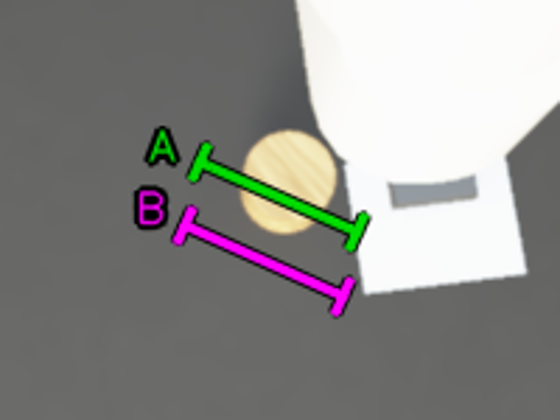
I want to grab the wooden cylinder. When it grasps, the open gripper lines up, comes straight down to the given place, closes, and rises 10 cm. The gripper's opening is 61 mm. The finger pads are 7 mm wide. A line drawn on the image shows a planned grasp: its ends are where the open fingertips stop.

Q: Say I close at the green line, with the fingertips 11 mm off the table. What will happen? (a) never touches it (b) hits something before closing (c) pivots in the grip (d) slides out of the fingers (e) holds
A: e
